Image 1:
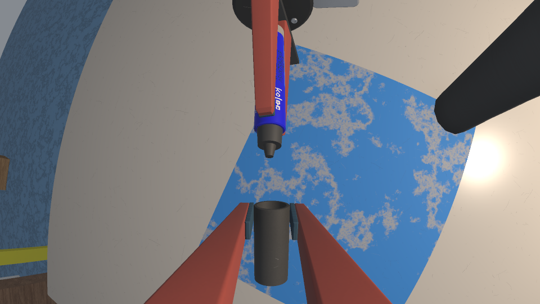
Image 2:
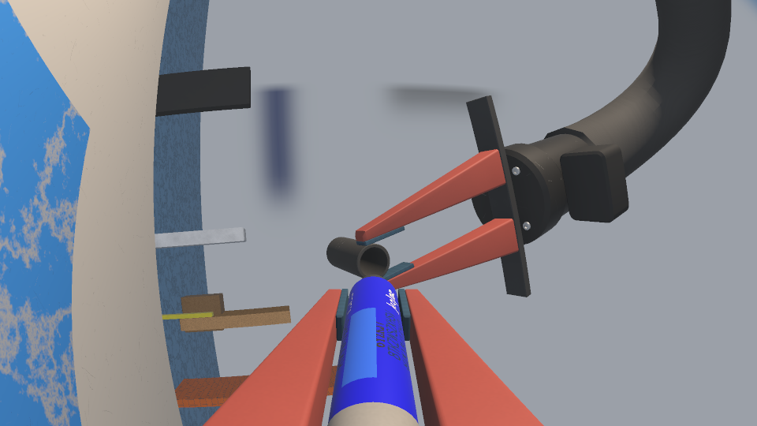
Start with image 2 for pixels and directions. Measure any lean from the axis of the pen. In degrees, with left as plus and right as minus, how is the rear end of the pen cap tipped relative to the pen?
+27°

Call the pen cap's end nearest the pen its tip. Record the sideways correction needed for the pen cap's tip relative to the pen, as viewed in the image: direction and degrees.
Left, 27°

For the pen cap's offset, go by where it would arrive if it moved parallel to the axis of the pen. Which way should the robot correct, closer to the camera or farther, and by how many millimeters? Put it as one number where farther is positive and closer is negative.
+1.7 mm

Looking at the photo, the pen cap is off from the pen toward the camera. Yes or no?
Yes

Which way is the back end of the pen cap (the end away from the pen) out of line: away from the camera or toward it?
Away from the camera

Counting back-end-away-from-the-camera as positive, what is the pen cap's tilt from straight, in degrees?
7 degrees
